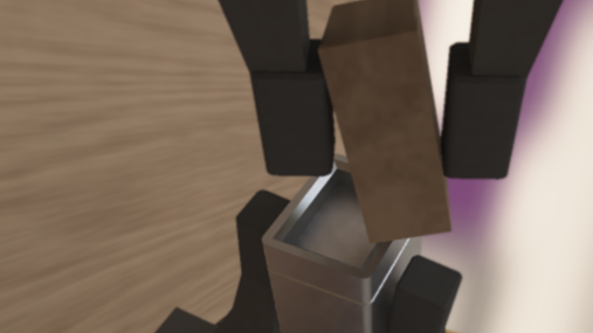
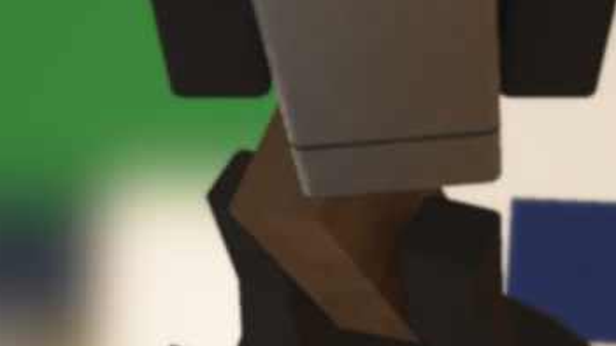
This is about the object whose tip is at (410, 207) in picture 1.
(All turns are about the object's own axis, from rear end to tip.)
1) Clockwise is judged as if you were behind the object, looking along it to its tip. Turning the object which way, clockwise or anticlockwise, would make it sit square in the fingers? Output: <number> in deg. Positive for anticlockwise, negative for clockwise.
1

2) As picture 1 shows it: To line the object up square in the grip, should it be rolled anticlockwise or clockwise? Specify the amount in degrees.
anticlockwise, 1°

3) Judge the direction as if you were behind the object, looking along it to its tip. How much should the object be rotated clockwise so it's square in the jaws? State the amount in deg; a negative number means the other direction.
-1
